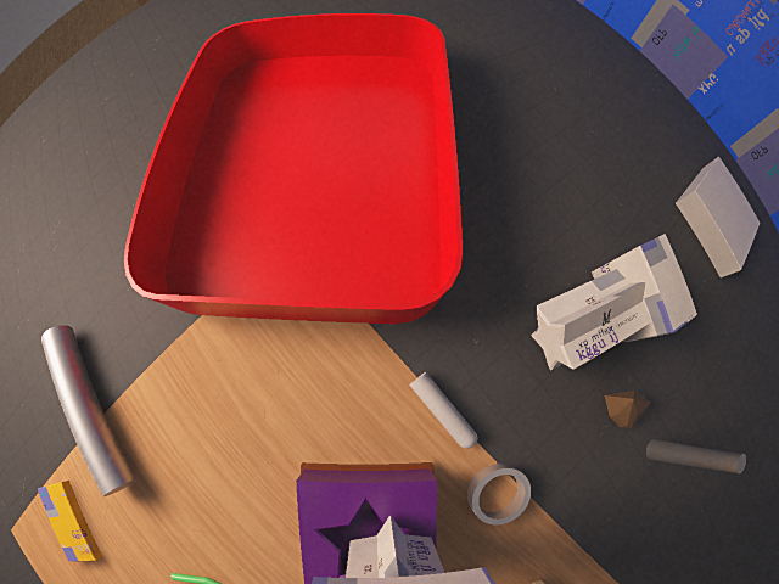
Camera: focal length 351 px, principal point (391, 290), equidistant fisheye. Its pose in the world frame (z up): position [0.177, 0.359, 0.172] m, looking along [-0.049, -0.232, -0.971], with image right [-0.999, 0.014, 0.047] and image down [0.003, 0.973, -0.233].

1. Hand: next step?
Move the grasped peg 10.8 mm left and 1.9 mm toward the camera. Then slide it straight in.
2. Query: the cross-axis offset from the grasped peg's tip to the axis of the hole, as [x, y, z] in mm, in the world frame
[10.8, -1.8, 0.0]
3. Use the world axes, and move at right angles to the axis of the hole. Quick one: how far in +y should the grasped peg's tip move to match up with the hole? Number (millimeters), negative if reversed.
-1.8
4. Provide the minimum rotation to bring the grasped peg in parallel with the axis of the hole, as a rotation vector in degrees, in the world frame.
[0, 0, 0]
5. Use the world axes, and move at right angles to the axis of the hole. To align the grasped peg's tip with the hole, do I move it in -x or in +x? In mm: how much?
+x, 10.8 mm
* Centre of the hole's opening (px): (368, 545)
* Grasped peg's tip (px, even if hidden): (391, 549)
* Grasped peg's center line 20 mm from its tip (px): (393, 570)
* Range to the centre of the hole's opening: 18.1 cm
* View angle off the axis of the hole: 28 degrees
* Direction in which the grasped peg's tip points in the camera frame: [-0.05, 0.23, 0.97]
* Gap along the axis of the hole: 1.4 mm
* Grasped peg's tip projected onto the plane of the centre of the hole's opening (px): (391, 548)
